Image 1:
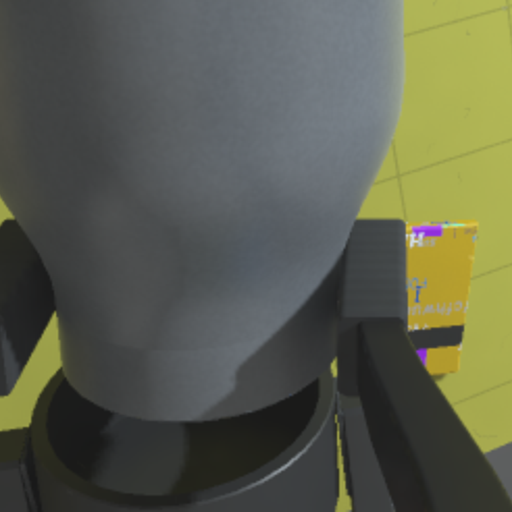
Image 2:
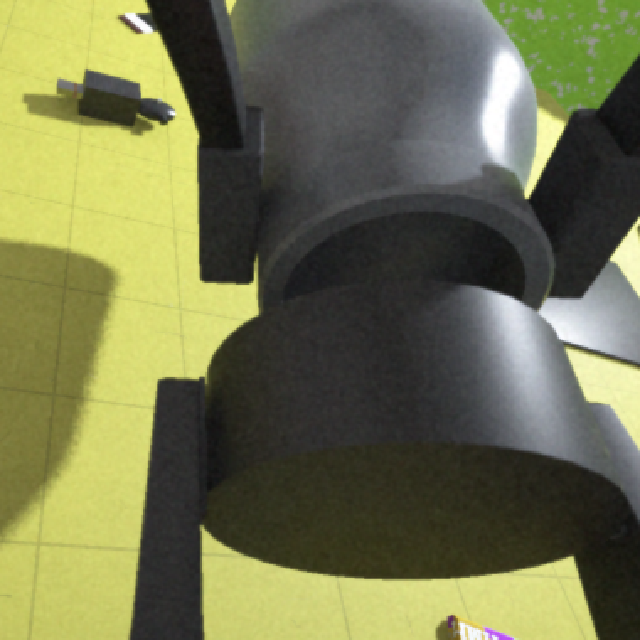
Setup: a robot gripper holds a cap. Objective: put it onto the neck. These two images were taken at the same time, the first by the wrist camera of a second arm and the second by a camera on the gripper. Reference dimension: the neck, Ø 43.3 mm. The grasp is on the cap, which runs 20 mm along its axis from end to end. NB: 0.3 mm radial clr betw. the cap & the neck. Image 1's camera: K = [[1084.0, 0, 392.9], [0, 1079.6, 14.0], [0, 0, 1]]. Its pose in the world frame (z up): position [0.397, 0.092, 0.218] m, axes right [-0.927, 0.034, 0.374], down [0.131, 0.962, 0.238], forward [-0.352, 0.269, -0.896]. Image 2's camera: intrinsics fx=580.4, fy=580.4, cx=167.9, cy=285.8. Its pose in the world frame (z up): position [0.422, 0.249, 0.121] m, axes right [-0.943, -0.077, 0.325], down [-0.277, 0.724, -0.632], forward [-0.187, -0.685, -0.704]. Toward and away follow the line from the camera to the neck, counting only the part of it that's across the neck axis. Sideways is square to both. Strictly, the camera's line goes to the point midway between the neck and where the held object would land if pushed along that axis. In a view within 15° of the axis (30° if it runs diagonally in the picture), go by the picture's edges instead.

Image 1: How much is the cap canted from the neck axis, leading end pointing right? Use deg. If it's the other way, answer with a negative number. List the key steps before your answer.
Leading end at (185, 395)
20 mm back along its center line: (195, 492)
If it were straight, that would be at (192, 499)
The difference has a component of 3.9 px right
At about 6.07 px/mm, that's 3.9 / 6.07 = 0.6 mm
Its back end leans asin(0.6 / 20) = 2° that way, so its leading end points left
So: -2

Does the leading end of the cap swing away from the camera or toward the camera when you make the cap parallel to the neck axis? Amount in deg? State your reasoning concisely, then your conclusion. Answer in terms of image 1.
Leading end at (185, 395)
20 mm back along its center line: (195, 492)
If it were straight, that would be at (192, 499)
The difference has a component of 6.3 px away from the camera
At about 3.92 px/mm, that's 6.3 / 3.92 = 1.6 mm
Its back end leans asin(1.6 / 20) = 5° that way, so its leading end points toward the camera
So: 5° away

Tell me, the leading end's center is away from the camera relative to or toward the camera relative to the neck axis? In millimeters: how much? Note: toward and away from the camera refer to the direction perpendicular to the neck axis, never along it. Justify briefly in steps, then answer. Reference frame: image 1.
Image 1: leading end at (185, 395), neck at (205, 341)
Image 2: leading end at (372, 386), neck at (397, 302)
Let g be the gap along the axis, d the offset away from image 1's camera, and s the offset to the right in image 1
s ≈ -3.6 mm
In image 1 it looks 8.1 mm out along the axis: 0.86 g - 0.51 d - 0.01 s = 8.1
In image 2 it looks 11.3 mm out along the axis: 0.74 g + 0.56 d + 0.36 s = 11.3
Solving: g = 12.7 mm, d = 5.7 mm
So: 5.7 mm away
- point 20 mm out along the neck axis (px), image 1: (211, 452)
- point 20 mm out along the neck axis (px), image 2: (423, 412)
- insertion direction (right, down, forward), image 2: [0.11, -0.71, 0.70]
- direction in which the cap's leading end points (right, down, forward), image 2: [0.09, -0.77, 0.64]
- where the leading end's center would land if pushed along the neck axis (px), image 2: (361, 321)
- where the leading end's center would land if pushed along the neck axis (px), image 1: (181, 325)

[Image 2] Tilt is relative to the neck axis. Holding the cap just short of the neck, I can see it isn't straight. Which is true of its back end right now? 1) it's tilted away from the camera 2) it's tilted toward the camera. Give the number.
1

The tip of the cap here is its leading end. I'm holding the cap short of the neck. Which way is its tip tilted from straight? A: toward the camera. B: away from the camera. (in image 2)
A

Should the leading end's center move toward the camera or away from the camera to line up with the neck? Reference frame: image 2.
toward

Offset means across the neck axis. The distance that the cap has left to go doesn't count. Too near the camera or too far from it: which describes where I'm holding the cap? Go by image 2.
Too far from it.
